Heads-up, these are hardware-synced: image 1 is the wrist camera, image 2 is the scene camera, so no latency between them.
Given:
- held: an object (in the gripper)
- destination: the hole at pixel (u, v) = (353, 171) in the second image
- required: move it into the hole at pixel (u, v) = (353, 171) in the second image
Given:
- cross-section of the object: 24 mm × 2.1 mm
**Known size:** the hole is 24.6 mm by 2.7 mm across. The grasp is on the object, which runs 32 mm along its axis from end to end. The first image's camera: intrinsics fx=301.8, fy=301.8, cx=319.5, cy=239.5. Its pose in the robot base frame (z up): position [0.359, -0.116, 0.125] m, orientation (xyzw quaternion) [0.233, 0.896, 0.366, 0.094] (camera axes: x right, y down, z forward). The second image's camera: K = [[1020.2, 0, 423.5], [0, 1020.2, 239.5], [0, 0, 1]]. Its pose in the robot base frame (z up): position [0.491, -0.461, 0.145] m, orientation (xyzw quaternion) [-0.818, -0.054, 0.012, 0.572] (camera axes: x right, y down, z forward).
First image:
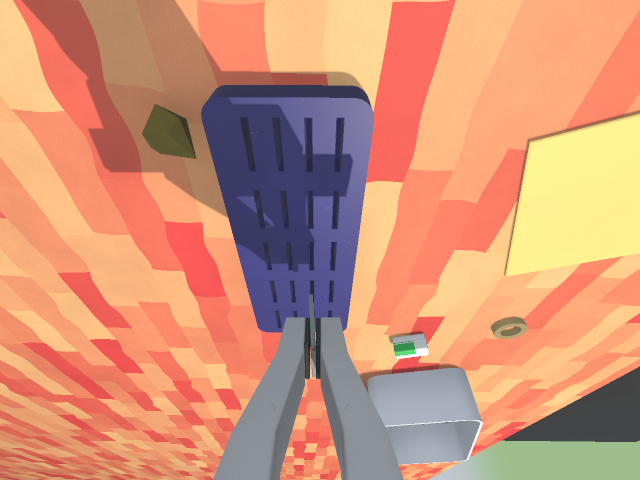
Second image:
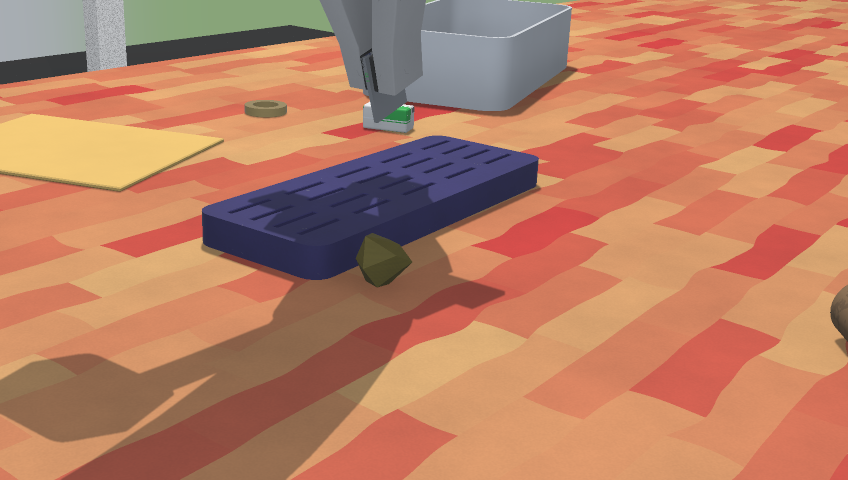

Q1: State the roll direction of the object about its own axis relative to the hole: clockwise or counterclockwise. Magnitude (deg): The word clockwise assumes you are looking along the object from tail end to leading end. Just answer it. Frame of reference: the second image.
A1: 0°
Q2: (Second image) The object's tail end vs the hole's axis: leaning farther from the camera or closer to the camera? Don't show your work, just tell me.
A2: closer
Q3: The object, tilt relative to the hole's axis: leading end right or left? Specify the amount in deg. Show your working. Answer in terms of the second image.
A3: Leading end at (391,112)
10 mm back along its center line: (387,92)
If it were straight, that would be at (391,91)
The difference has a component of 4.5 px left
At about 2.15 px/mm, that's 4.5 / 2.15 = 2.1 mm
Its tail end leans asin(2.1 / 10) = 12° that way, so its leading end points right
Answer: 12° right
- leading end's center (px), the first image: (311,311)
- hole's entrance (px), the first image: (333,257)
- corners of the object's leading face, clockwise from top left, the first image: (308,294), (312,294), (313,327), (309,327)
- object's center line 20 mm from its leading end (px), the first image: (312,339)
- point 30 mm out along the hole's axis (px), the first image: (335,300)
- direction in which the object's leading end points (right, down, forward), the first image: [-0.06, -0.48, 0.87]
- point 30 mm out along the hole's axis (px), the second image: (354,110)
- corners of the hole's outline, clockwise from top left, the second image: (334,176), (367,166), (371,167), (339,177)
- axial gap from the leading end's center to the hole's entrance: 29.2 mm
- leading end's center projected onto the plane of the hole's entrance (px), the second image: (389,171)
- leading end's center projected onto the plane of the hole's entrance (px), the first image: (312,270)
